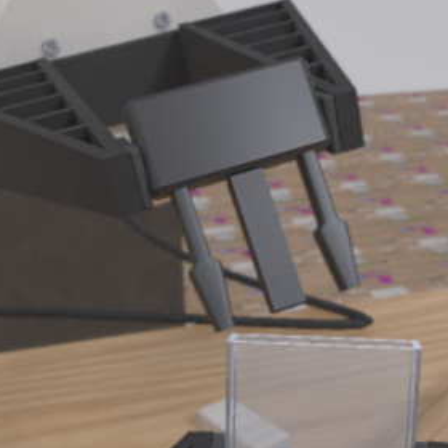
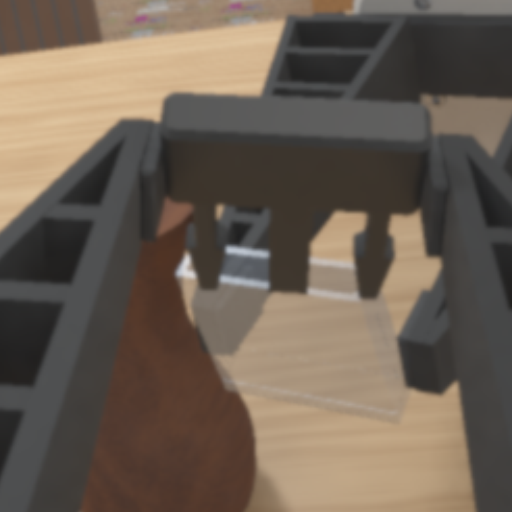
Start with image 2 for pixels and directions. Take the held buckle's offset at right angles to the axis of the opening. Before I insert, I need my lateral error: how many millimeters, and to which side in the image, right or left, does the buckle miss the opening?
1.9 mm, right

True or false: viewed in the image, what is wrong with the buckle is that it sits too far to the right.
True

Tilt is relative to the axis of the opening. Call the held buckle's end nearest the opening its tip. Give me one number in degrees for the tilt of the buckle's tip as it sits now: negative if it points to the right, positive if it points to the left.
+11°

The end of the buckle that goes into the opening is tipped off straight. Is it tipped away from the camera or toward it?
away

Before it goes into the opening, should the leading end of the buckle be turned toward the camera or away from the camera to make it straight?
toward

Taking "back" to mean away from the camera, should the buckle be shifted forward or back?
back

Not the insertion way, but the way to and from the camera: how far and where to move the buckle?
8.7 mm farther from the camera

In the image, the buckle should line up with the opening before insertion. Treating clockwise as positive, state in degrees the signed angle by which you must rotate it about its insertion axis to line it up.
+18°
